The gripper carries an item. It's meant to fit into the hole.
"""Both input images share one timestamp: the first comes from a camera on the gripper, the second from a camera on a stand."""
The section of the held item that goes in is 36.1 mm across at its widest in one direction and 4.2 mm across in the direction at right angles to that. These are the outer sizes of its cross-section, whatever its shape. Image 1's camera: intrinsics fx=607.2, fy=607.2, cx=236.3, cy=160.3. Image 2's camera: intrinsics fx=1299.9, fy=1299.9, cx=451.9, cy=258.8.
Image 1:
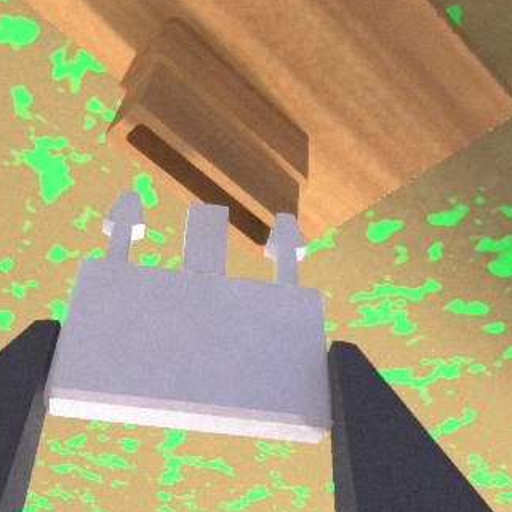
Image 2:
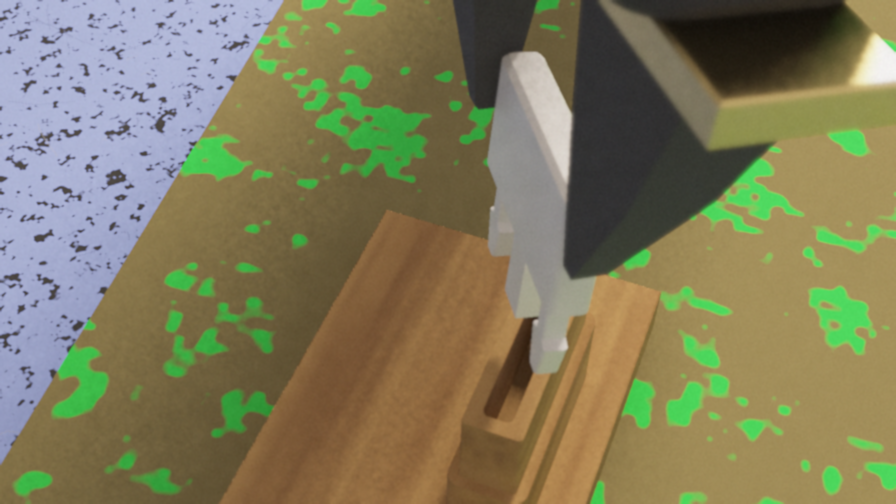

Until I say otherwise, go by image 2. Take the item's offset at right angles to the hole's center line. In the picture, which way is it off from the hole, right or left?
left
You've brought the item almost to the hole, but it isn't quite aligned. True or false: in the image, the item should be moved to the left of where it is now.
False
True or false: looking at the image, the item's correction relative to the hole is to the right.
True
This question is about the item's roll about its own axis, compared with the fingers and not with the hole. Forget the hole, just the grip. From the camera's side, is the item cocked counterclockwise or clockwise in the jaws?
clockwise
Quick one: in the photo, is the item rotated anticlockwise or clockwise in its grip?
It's rotated clockwise in its grip.
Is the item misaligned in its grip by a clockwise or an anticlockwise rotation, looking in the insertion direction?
Clockwise
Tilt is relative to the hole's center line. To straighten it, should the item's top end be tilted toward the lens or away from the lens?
Toward the lens, 7 degrees.
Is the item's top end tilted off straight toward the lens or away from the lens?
Away from the lens, 7 degrees.
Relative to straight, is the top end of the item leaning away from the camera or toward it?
It leans 7 degrees away from the camera.
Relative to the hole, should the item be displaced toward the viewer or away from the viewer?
Toward the viewer
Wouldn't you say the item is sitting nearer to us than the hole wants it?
No
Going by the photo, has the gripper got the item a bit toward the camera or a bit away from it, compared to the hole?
A bit away from the camera, 1 mm.
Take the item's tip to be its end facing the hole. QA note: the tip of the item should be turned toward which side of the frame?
Right
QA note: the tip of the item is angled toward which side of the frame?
Left
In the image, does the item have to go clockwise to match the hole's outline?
Yes.
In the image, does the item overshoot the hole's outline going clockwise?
No.
